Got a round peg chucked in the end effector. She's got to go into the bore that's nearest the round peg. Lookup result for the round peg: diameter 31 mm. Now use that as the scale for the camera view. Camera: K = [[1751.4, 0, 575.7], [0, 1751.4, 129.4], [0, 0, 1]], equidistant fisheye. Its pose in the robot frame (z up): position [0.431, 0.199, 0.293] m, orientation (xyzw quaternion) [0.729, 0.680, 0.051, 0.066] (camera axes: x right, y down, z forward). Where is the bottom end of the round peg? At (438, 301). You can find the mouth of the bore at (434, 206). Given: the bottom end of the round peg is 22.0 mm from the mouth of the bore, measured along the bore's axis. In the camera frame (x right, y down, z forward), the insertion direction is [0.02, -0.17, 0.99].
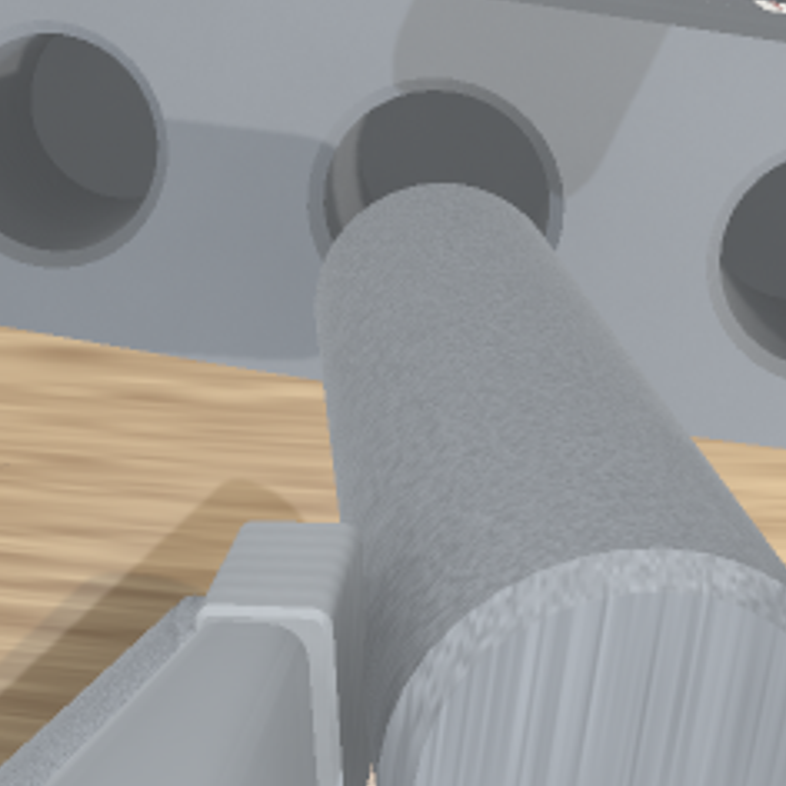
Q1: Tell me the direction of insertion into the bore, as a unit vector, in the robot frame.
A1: [0.00, 0.00, -1.00]

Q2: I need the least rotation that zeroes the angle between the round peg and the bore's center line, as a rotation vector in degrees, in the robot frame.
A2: [11, 0, 0]

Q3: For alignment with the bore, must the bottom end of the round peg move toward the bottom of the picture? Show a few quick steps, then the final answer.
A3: Tip at (438, 301), bore at (434, 206)
Gap along the axis ≈ 22.0 mm
Pushed straight in, it lands at (453, 259)
Its miss has a component of 53.7 px toward the bottom of the picture
Scale that way ≈ 7.13 px/mm
Offset = 53.7 / 7.13 = 7.5 mm
Final answer: No

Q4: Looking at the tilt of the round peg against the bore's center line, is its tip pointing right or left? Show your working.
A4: Tip at (438, 301)
50 mm back along its center line: (488, 429)
If it were straight, that would be at (391, 435)
The difference has a component of 96.2 px right
At about 10.21 px/mm, that's 96.2 / 10.21 = 9.4 mm
Its tail end leans asin(9.4 / 50) = 11° that way, so its tip points left
Final answer: Left

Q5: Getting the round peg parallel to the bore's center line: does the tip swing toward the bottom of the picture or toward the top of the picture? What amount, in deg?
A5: Up, 1°

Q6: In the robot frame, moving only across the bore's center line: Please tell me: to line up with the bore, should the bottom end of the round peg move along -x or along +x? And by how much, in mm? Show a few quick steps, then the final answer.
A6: Move right ≈ -2.4 mm, along [0.07, 1.00, 0.00]
Move toward the bottom of the picture ≈ -7.5 mm, along [1.00, -0.07, 0.00]
x: -2.4 × 0.07 + -7.5 × 1.0 = -7.7 mm
Final answer: -x, 7.7 mm

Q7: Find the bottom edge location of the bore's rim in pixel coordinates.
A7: (436, 316)

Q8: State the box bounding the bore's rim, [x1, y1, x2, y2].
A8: [321, 92, 549, 316]

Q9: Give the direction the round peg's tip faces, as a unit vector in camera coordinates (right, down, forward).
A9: [-0.17, -0.16, 0.97]

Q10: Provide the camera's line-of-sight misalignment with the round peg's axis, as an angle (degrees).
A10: 16°
